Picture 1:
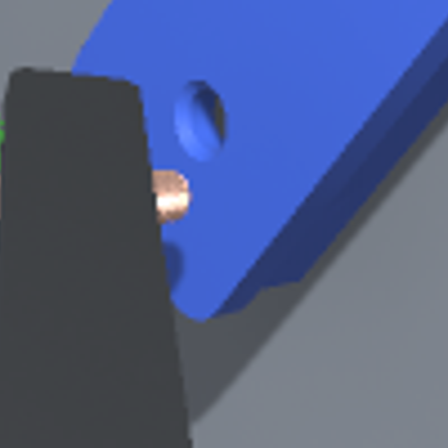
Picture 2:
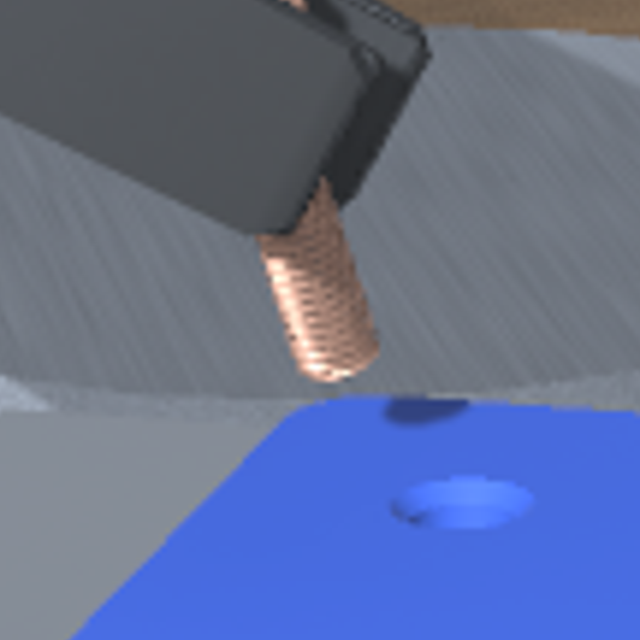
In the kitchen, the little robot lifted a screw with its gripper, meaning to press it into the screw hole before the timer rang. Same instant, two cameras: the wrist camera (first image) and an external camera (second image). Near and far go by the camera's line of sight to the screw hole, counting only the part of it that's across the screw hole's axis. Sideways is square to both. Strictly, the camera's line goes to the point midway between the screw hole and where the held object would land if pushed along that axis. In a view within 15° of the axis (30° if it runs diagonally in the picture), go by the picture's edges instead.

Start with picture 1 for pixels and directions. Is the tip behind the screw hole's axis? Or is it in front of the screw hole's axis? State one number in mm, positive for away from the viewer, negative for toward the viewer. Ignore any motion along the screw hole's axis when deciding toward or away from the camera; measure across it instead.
-3.0
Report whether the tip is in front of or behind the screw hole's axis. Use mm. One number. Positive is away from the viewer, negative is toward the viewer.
-3.0
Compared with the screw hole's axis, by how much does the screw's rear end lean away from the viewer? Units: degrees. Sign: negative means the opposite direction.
-18
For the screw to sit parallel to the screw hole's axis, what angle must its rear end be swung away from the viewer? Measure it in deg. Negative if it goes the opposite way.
18
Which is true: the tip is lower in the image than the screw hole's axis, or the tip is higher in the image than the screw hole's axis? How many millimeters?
6.7 mm lower
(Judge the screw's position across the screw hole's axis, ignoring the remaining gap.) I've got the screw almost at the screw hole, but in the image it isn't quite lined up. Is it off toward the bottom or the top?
bottom
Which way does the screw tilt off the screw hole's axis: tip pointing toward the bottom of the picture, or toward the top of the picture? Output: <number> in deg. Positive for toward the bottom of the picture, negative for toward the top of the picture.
1
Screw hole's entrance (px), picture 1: (200, 120)
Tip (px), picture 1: (170, 195)
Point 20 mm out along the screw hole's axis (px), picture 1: (44, 141)
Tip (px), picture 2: (339, 358)
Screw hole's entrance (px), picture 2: (462, 503)
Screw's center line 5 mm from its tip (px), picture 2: (316, 285)
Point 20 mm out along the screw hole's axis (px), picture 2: (451, 170)
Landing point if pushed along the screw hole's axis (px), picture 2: (344, 489)
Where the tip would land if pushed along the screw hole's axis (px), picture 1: (230, 184)
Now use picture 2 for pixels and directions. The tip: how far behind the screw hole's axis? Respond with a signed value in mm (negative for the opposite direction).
3.2
